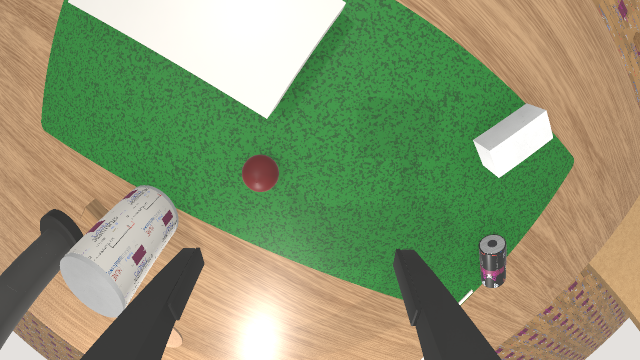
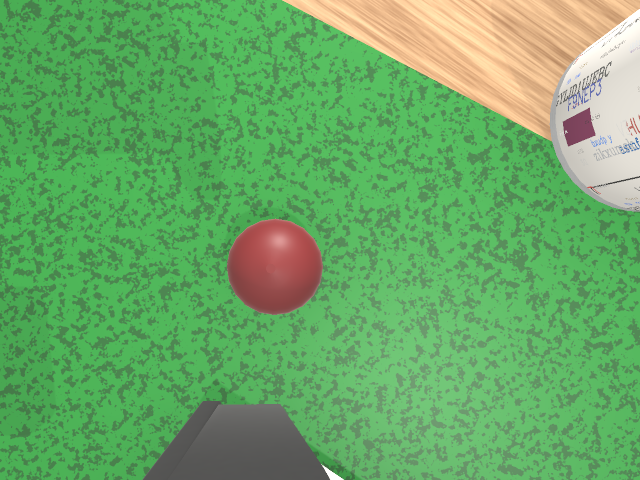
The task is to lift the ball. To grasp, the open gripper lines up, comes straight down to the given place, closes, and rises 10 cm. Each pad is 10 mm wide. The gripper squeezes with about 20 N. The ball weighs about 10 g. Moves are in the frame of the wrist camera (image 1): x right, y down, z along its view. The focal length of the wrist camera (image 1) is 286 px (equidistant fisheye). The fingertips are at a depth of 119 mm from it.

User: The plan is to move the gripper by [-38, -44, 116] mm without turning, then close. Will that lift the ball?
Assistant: Yes.

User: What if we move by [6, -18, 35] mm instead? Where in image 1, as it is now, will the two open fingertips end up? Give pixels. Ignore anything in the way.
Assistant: [236, 209] and [390, 208]

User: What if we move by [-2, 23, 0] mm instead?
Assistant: [203, 301] and [386, 304]
